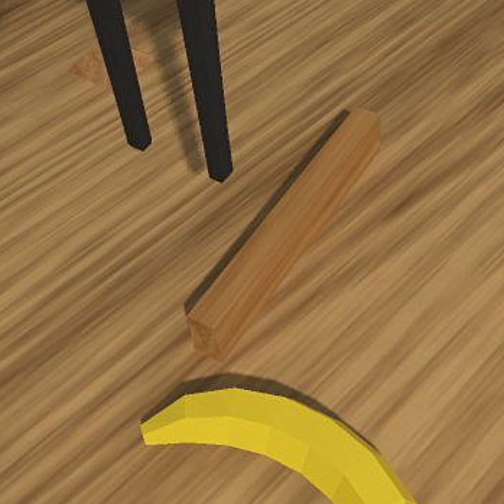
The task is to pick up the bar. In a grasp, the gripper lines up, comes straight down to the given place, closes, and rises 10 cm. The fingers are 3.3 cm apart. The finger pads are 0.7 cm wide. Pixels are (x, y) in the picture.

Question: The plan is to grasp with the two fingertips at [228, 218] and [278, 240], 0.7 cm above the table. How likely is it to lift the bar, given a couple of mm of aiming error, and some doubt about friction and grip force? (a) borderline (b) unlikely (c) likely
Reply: b
